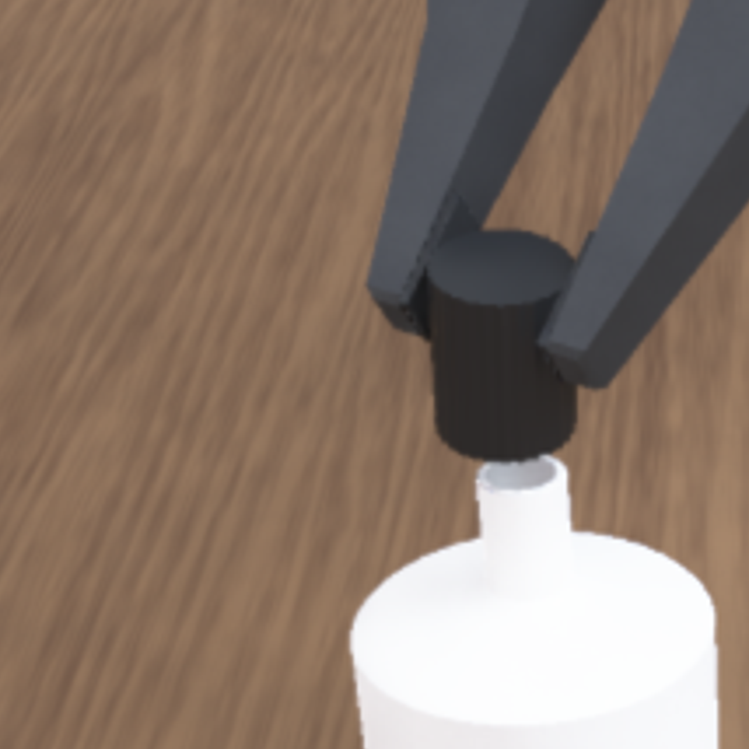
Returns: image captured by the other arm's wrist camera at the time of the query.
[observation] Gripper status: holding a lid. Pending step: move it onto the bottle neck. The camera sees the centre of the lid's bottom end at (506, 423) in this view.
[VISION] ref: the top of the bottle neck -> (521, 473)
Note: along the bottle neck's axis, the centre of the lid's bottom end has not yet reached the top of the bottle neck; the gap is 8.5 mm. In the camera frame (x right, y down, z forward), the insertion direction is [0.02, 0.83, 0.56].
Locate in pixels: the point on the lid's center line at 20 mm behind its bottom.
(501, 280)

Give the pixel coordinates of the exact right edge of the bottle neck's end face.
(566, 470)

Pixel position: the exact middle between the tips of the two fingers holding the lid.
(482, 344)

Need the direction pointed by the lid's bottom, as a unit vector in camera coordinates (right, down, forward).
[-0.04, 0.75, 0.66]

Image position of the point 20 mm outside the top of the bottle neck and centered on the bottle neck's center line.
(509, 326)

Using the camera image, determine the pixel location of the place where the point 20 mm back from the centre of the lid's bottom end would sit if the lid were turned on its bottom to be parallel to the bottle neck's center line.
(493, 270)

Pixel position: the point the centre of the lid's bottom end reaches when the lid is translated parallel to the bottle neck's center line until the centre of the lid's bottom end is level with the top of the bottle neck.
(511, 484)

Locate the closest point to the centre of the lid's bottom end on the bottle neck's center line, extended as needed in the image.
(516, 412)

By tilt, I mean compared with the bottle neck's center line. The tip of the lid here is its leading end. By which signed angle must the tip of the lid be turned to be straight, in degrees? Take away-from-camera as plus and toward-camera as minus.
-8°

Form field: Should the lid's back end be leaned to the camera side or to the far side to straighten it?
The back end should be leaned 8° to the far side.

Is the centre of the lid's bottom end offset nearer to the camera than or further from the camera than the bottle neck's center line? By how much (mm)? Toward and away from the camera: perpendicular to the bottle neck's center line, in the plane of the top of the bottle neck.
nearer, 3 mm

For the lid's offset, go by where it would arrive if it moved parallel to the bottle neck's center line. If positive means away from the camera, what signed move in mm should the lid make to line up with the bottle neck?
+3 mm

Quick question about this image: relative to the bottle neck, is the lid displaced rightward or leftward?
It's displaced leftward.

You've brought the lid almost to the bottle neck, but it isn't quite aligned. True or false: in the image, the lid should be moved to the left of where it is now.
False

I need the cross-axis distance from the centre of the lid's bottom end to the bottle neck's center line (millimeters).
3 mm
